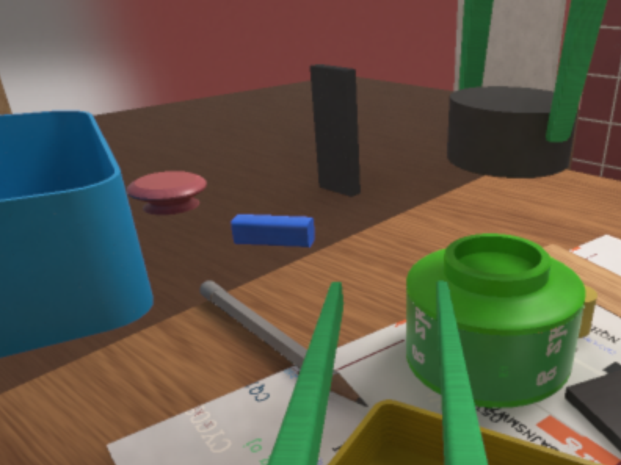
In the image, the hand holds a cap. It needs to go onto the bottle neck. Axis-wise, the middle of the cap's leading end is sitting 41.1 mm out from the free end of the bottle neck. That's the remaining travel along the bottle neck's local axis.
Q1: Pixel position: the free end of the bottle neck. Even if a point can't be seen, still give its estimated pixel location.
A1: [497, 253]

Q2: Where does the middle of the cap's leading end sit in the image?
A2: [507, 158]

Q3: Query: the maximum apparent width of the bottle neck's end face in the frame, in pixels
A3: 103

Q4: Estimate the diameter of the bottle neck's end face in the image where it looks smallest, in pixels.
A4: 43

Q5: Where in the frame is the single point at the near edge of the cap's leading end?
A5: [505, 178]

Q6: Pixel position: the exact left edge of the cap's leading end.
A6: [447, 154]

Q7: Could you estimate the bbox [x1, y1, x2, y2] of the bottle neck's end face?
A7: [446, 233, 549, 277]

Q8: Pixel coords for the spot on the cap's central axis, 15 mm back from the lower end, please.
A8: [510, 125]

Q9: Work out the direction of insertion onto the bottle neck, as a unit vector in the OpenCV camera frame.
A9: [-0.02, 0.86, 0.50]

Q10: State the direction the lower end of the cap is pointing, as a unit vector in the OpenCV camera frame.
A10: [-0.02, 0.86, 0.51]

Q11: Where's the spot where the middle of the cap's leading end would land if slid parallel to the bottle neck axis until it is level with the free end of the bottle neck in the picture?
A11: [499, 242]

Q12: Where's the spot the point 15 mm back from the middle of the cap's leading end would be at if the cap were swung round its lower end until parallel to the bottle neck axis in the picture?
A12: [510, 125]

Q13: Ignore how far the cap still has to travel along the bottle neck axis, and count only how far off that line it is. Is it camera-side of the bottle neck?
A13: No.

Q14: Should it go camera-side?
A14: Yes.

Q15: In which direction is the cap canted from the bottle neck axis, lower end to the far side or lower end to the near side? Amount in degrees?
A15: 1° to the far side

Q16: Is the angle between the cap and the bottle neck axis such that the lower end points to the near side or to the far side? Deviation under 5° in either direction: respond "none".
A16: none

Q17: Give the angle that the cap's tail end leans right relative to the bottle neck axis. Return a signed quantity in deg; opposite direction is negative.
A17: 1
